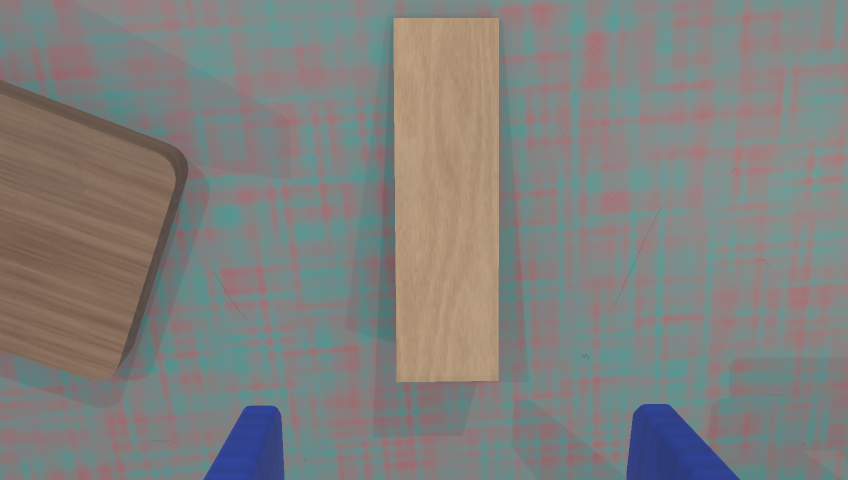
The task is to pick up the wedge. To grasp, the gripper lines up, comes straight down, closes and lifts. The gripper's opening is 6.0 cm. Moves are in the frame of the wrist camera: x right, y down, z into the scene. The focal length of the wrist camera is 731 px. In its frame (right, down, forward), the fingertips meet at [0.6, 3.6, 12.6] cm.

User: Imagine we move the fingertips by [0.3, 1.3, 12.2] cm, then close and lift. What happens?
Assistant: A finger catches its edge, and pushes it aside.

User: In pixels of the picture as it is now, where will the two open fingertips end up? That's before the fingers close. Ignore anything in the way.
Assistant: [361, 384] and [537, 383]

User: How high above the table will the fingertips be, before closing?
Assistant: 1.0 cm

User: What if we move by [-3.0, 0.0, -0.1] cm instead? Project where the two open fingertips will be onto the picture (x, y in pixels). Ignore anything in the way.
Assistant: [106, 449] and [458, 446]

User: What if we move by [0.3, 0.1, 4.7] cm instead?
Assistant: [332, 397] and [584, 396]
